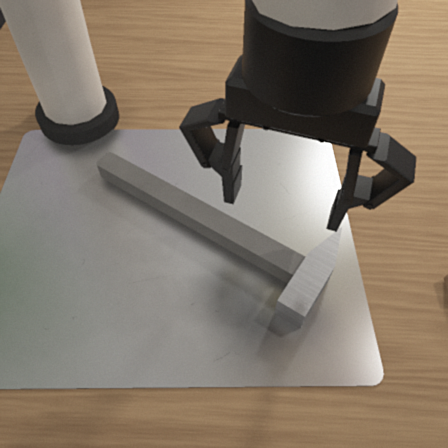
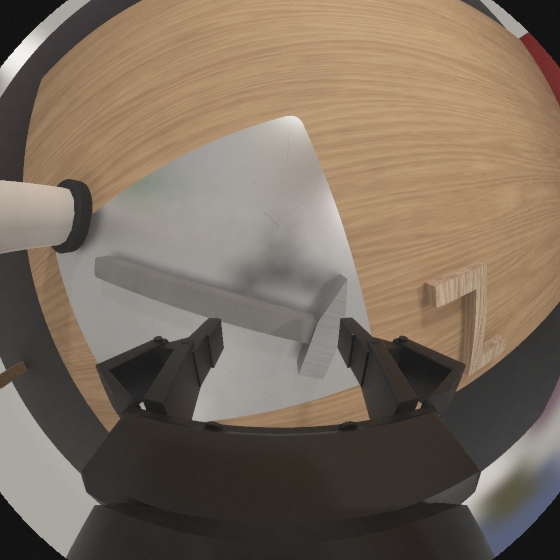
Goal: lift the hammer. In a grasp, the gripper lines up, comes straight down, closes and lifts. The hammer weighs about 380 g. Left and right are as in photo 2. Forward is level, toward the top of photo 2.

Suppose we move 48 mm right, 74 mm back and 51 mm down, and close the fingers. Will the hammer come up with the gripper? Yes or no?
No

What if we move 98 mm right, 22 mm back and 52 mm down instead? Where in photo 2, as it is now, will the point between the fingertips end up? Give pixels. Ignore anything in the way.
(384, 328)

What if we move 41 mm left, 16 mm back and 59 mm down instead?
(234, 322)
